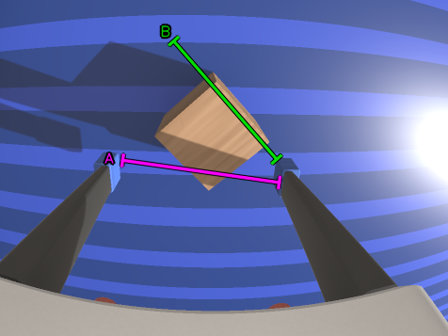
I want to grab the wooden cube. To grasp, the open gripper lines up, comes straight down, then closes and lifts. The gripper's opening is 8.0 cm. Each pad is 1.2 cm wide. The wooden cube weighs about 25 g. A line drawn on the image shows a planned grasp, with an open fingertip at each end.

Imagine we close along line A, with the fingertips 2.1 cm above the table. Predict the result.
It slips out as the fingers close.
